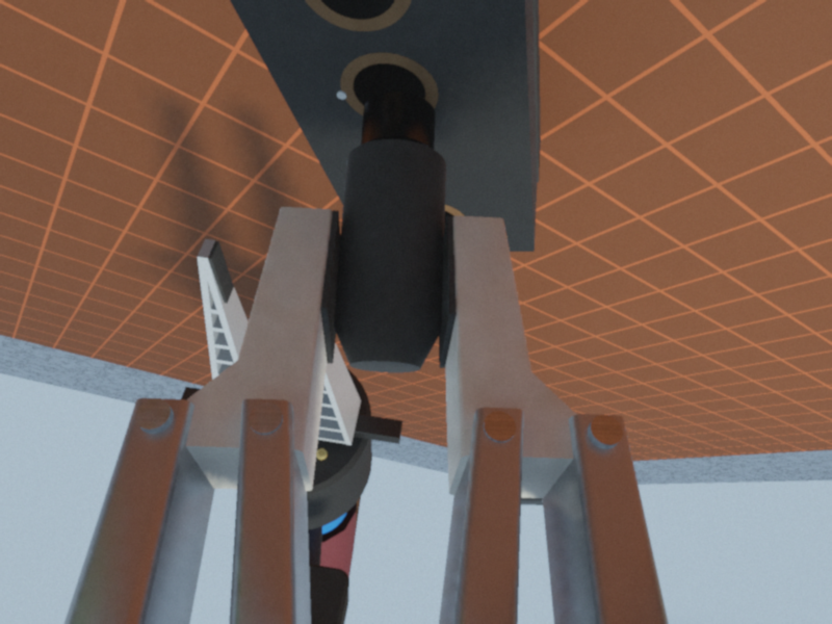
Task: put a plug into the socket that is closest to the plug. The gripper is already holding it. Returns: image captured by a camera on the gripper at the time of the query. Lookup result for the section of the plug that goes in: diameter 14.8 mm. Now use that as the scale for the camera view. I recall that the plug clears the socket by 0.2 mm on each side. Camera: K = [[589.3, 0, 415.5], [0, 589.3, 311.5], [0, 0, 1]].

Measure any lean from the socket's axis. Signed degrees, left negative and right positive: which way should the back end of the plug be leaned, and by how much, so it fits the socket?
-5°
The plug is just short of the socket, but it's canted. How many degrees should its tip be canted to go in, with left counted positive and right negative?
-5°
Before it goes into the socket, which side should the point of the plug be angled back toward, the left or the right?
It should be angled back toward the right.
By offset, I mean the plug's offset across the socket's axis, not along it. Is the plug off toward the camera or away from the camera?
away from the camera
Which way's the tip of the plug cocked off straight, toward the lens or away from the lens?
Toward
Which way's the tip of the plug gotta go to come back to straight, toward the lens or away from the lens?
Away
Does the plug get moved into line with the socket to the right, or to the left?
left
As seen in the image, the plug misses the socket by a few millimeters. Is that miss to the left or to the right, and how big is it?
To the right, 3 mm
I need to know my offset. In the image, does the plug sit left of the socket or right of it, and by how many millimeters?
Right of it, 3 mm
